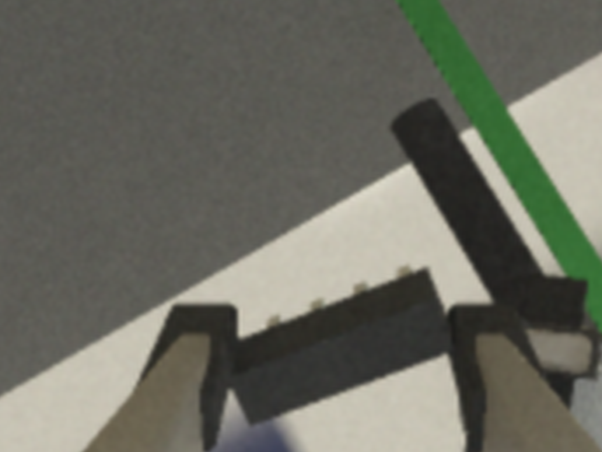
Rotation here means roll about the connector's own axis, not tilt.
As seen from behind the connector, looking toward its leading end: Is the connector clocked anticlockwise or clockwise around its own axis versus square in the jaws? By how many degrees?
anticlockwise, 23 degrees
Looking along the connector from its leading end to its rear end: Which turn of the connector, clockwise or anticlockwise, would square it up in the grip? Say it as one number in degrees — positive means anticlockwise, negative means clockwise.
23
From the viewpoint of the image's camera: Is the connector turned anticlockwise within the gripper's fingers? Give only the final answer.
yes
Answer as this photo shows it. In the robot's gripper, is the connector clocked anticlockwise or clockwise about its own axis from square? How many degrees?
anticlockwise, 23 degrees
